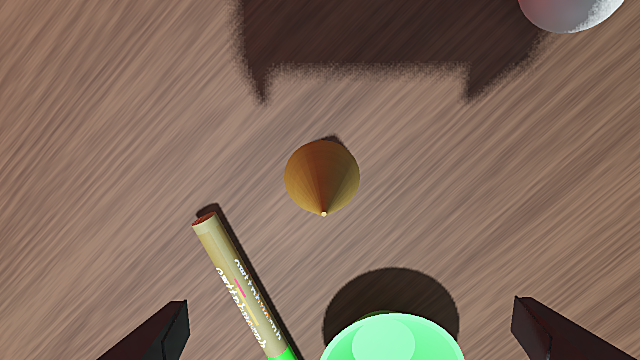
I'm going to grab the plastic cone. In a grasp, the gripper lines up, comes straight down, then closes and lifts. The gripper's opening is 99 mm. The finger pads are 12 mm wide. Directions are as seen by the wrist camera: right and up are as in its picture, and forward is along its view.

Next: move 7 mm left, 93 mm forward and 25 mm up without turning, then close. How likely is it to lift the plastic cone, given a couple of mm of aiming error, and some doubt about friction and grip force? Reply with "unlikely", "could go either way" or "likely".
could go either way

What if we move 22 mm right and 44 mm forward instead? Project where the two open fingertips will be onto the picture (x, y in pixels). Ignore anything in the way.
(275, 282) and (518, 280)

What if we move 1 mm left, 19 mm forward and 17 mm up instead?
(201, 250) and (484, 247)

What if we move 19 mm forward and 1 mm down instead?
(205, 303) and (487, 300)

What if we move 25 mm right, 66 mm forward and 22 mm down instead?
(287, 318) and (502, 316)
